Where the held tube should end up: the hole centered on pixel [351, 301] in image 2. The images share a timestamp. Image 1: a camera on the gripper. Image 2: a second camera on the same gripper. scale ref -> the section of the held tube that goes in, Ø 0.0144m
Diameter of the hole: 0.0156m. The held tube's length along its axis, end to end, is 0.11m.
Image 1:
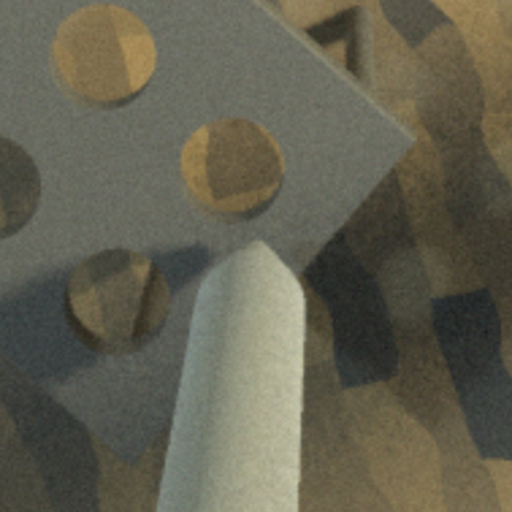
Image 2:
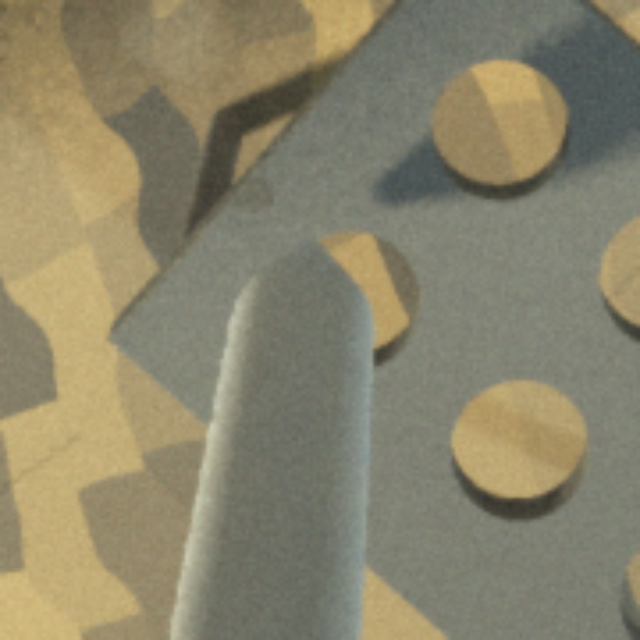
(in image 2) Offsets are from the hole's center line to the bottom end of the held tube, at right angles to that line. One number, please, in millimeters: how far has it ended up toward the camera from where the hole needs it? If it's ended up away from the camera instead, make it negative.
+8 mm

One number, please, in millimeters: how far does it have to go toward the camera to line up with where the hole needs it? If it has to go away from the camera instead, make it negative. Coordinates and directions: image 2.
-8 mm

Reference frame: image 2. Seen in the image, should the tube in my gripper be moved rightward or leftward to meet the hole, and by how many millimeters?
Rightward, 5 mm
